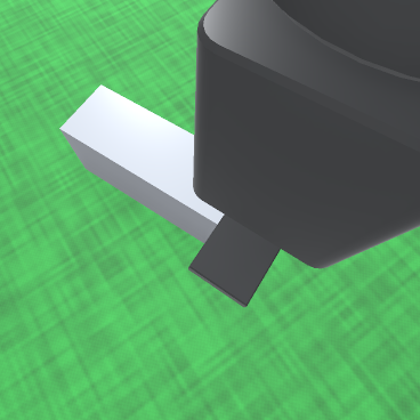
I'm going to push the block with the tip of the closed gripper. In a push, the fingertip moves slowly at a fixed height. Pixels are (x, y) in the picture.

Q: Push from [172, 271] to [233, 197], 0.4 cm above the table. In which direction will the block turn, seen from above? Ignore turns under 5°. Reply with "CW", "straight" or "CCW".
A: CCW
